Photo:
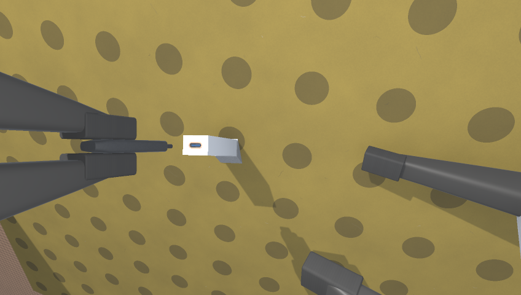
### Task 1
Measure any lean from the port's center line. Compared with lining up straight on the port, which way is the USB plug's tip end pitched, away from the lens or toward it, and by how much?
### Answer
Toward the lens, 4°
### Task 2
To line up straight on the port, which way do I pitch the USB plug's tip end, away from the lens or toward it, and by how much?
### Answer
Away from the lens, 4°
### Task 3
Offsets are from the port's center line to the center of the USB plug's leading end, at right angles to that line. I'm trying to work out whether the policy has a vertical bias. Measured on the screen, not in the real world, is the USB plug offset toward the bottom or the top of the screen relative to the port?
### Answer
Bottom
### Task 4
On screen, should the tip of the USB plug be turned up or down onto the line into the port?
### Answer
down
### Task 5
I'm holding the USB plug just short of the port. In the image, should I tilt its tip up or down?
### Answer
Down
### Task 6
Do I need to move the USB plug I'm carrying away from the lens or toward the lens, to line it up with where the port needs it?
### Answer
I need to move it away from the lens.
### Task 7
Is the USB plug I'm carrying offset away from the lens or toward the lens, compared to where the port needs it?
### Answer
It's offset toward the lens.
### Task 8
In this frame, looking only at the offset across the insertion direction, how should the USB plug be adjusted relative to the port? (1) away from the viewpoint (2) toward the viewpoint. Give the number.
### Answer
1
